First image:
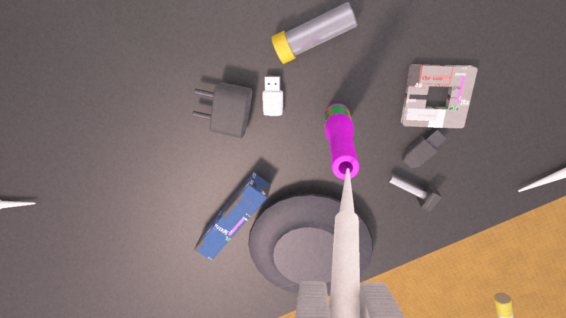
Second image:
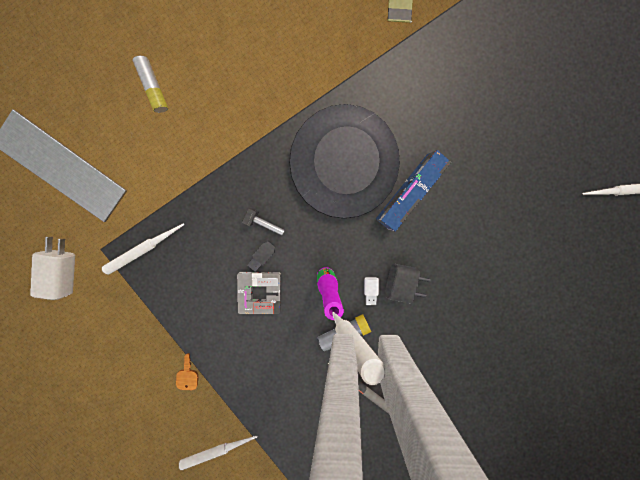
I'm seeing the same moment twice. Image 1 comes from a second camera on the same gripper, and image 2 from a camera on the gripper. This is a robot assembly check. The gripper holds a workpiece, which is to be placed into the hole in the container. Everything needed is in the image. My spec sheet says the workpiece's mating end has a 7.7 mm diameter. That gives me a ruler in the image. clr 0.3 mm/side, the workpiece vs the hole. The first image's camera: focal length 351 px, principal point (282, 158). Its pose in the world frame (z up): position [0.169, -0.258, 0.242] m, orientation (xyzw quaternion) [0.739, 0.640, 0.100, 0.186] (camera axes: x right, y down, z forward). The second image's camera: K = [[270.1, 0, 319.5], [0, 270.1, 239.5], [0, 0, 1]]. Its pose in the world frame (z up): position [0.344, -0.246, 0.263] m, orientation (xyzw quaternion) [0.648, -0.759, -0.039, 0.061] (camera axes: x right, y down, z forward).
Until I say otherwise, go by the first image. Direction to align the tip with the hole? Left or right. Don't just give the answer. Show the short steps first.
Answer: Tip at (347, 169), hole at (345, 167)
Gap along the axis ≈ 2.5 mm
Pushed straight in, it lands at (347, 167)
Its miss has a component of 1.8 px right
Scale that way ≈ 1.78 px/mm
Offset = 1.8 / 1.78 = 1.0 mm
So: left
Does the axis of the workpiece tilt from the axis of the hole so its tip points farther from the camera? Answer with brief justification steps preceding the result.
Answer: If it were straight, the workpiece would be seen about 26° from end-on
It's seen about 34° from end-on
Its rear end leans 34 - 26 = 8° farther from the camera, so its tip points closer to the camera
So: no
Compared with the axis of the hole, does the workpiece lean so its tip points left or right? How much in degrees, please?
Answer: 6° right
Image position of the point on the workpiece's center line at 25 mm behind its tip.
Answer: (347, 197)
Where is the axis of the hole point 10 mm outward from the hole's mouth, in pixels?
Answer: (347, 175)
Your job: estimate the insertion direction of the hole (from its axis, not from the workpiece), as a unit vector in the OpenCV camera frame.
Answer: [0.09, -0.40, 0.91]
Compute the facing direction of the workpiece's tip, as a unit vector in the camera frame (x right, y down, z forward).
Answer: [0.17, -0.54, 0.83]
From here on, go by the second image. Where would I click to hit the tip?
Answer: (333, 312)
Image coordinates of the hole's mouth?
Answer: (334, 311)
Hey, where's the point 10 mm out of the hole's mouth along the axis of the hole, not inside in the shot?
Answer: (335, 316)
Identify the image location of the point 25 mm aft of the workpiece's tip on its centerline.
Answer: (339, 321)
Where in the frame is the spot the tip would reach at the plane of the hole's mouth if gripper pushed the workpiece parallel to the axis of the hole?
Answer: (332, 311)
